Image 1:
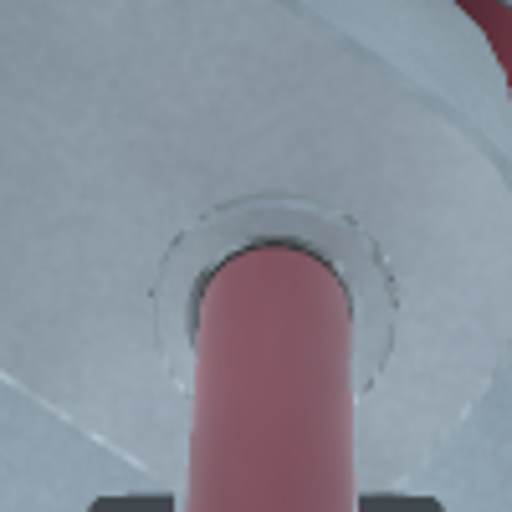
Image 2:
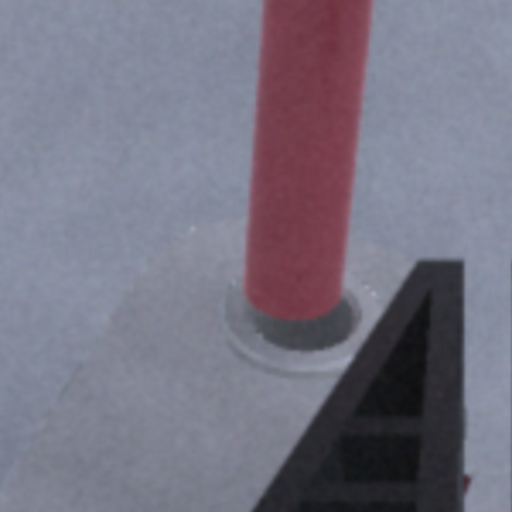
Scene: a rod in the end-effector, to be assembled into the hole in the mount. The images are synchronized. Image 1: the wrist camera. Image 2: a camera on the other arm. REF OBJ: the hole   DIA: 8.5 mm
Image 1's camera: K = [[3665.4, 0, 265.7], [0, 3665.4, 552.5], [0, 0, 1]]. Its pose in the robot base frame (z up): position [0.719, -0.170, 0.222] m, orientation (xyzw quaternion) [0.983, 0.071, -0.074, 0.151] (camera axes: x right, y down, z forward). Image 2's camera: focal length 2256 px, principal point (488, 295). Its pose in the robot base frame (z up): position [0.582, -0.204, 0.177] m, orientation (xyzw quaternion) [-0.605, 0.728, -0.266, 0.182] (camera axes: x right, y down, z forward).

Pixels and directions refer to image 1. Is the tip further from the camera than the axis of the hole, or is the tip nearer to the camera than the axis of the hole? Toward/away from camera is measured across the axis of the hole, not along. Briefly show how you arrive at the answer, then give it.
Image 1: tip at (274, 319), hole at (274, 318)
Image 2: tip at (292, 286), hole at (302, 310)
Let g be the gap along the axis, d the offset away from image 1's camera, and s the offset to the right in image 1
s ≈ 0.0 mm
In image 1 it looks 0.0 mm out along the axis: 0.34 g + 0.94 d = 0.0
In image 2 it looks 1.9 mm out along the axis: 0.74 g + 0.21 d + 0.63 s = 1.9
Solving: g = 2.9 mm, d = -1.0 mm
=> nearer

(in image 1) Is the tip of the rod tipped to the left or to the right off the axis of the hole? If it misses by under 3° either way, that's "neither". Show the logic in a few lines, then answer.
Tip at (274, 319)
20 mm back along its center line: (271, 462)
If it were straight, that would be at (274, 460)
The difference has a component of 3.1 px to the left
At about 20.53 px/mm, that's 3.1 / 20.53 = 0.2 mm
Its tail end leans asin(0.2 / 20) = 1° that way, so its tip points to the right
=> neither
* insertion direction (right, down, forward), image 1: [0.00, -0.40, 0.92]
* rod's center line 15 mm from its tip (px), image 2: (305, 139)
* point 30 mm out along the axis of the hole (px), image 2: (327, 4)
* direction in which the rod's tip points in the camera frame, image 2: [-0.12, 0.74, 0.66]
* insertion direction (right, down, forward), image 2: [-0.12, 0.75, 0.66]
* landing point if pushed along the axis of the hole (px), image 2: (290, 312)
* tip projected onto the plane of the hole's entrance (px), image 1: (274, 301)

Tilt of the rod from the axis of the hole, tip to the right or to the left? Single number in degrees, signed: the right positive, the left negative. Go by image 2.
-1

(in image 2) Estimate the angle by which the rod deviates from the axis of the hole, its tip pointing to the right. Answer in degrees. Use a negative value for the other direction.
-1

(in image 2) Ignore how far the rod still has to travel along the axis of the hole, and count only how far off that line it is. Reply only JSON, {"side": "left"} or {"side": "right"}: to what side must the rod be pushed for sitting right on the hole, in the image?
{"side": "right"}
